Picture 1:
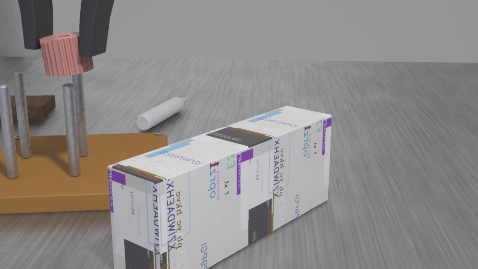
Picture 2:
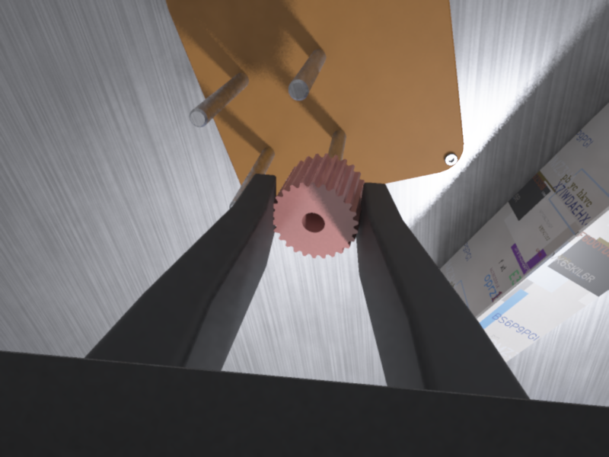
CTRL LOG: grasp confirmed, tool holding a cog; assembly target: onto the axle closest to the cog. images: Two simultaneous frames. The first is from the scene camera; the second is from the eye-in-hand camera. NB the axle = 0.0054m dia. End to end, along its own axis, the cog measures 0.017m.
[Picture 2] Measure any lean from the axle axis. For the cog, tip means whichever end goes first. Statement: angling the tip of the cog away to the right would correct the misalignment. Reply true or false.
false
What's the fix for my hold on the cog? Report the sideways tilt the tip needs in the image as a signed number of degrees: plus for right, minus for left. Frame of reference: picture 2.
-5.1°
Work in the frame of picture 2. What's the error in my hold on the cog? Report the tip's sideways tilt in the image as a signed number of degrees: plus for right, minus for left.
5.1°
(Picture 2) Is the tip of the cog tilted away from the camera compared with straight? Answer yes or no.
no
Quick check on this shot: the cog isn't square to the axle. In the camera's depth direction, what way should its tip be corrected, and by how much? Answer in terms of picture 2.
Away from the camera, 2.3°
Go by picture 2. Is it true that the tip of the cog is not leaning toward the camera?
No
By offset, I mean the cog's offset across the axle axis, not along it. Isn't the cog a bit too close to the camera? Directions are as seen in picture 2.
Yes
